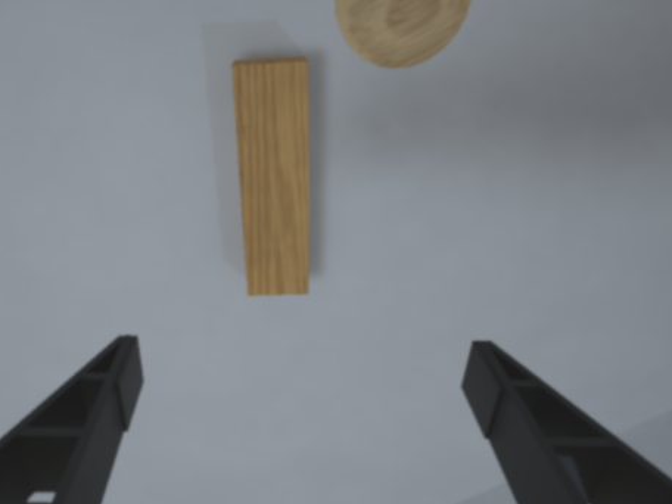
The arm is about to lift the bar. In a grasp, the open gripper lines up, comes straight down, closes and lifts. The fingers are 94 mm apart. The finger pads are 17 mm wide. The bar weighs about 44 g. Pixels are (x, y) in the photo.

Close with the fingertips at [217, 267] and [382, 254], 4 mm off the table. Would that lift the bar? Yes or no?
Yes
